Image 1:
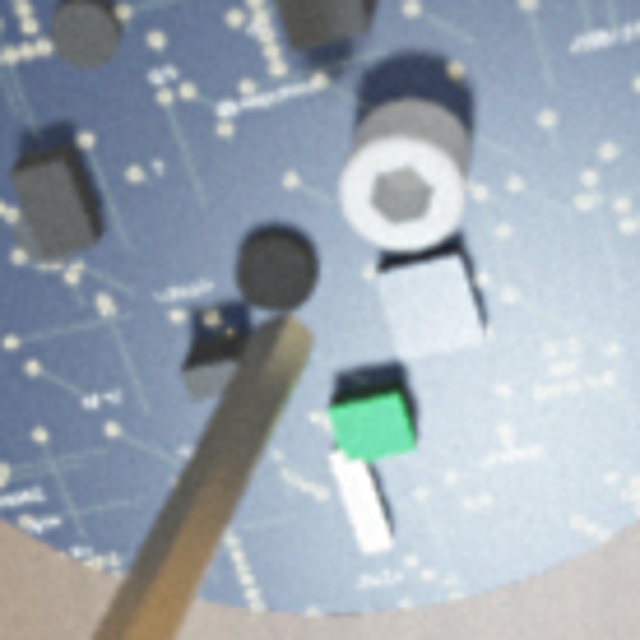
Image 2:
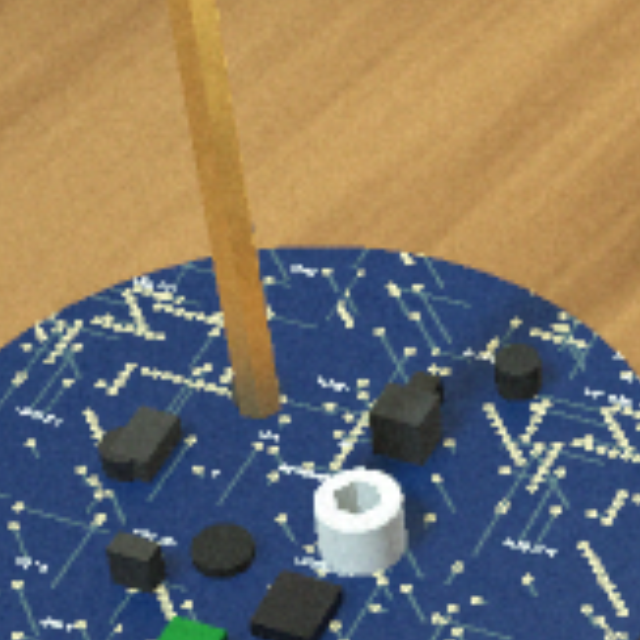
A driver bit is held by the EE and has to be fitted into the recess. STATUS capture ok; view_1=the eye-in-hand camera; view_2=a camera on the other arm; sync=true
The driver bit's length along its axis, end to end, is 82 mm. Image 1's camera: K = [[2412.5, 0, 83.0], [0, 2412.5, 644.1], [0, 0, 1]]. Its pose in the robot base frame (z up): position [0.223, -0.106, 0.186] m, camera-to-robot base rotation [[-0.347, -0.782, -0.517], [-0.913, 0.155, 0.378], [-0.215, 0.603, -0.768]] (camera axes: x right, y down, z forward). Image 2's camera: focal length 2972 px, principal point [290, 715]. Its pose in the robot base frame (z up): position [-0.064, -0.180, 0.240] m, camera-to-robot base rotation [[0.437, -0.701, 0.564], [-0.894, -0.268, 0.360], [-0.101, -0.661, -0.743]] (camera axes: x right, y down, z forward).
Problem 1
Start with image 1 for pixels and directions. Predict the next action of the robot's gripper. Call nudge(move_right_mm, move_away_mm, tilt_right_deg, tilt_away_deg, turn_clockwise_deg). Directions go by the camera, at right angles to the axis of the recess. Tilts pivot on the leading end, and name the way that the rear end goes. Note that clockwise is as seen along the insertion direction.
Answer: nudge(5.8, -7.3, 5, 1, -1)
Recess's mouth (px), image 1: [401, 196]
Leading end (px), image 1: [286, 339]
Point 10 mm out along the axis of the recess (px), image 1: [386, 255]
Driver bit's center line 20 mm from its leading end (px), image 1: [220, 467]
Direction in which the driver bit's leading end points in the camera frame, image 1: [0.30, -0.56, 0.77]
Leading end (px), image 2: [260, 407]
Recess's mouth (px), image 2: [357, 497]
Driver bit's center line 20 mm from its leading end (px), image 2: [234, 252]
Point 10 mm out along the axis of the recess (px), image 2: [349, 431]
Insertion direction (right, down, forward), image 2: [0.10, 0.66, 0.74]
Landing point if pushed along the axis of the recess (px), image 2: [274, 498]
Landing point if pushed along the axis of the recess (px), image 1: [311, 255]
